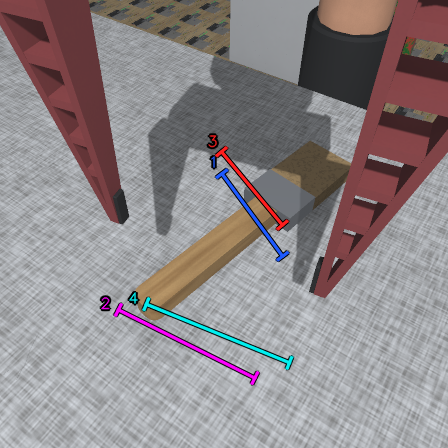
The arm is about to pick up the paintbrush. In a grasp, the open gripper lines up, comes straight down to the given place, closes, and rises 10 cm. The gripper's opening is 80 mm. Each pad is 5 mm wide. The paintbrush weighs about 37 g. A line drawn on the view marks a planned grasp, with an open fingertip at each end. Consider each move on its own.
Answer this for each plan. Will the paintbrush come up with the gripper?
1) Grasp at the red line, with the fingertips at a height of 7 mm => Yes.
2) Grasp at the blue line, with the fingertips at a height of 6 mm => Yes.
